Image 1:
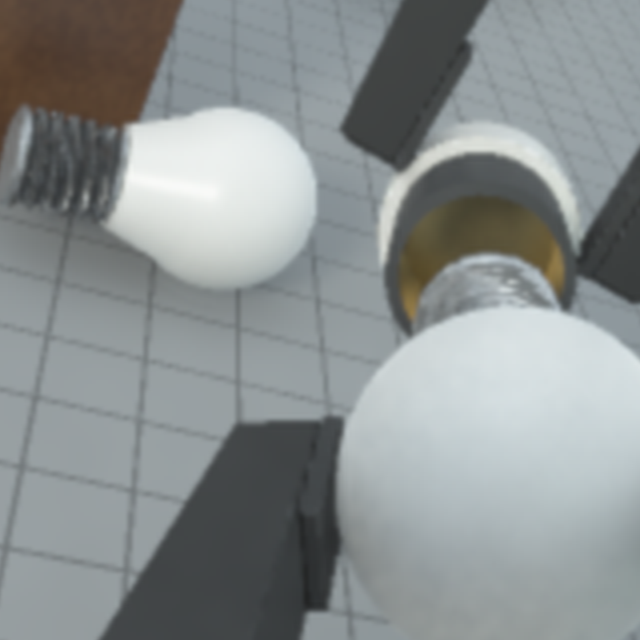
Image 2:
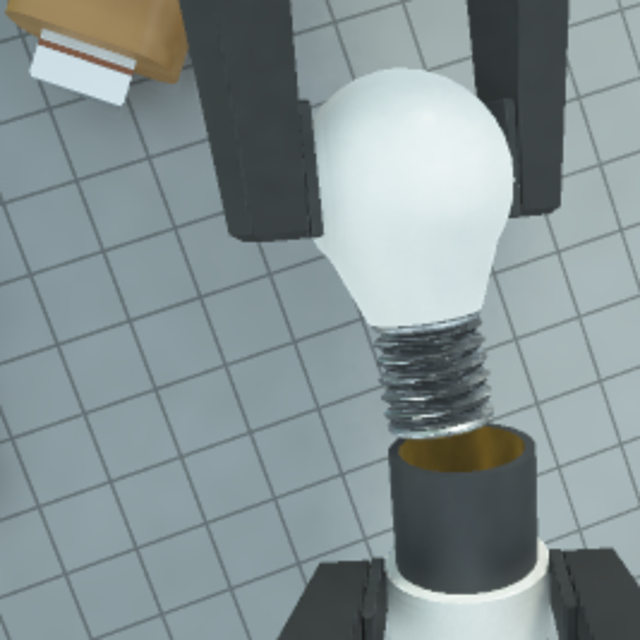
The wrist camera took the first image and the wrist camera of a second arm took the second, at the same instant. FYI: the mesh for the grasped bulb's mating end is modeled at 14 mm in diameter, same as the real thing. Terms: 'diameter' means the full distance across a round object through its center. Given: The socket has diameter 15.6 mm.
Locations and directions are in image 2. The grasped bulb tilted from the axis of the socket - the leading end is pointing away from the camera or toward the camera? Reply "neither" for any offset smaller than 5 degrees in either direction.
neither
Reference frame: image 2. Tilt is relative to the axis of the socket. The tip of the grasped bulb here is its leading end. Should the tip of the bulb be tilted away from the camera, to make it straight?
Yes
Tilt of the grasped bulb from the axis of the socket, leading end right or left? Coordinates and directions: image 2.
right
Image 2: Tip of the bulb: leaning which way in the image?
Right
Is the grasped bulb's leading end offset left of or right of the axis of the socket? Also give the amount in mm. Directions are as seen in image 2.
left, 2 mm
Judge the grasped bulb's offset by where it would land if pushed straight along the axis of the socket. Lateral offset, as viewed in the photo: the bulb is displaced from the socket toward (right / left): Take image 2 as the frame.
Left
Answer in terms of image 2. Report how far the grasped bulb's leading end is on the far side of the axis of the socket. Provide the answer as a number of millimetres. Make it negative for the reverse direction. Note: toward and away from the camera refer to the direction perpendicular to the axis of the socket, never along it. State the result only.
3
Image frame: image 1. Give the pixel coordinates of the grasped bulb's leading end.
[488, 321]
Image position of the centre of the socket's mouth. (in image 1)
[480, 276]
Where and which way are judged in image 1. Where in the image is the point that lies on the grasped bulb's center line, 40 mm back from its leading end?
[526, 564]
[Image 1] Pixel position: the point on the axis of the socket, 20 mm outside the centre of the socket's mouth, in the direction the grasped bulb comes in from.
[482, 343]
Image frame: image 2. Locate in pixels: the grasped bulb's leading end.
[441, 423]
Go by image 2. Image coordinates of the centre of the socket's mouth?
[461, 447]
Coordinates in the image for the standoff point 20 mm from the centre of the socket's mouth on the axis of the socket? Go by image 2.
[454, 287]
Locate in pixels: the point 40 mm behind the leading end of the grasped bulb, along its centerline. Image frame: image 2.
[392, 94]
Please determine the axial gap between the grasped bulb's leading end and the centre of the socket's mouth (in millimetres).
2 mm
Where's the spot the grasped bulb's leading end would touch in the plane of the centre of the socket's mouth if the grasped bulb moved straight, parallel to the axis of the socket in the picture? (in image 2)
[442, 439]
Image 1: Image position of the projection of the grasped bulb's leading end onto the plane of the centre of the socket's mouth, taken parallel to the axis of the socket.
[487, 314]
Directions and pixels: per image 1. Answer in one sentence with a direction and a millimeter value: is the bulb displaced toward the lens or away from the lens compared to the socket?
It is displaced 4 mm away from the lens.
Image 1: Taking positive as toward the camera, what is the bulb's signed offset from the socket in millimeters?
-4 mm
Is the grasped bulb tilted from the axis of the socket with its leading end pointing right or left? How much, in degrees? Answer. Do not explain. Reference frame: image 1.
left, 2.7 degrees
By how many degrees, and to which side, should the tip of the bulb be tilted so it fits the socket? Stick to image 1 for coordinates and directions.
2.7° to the right
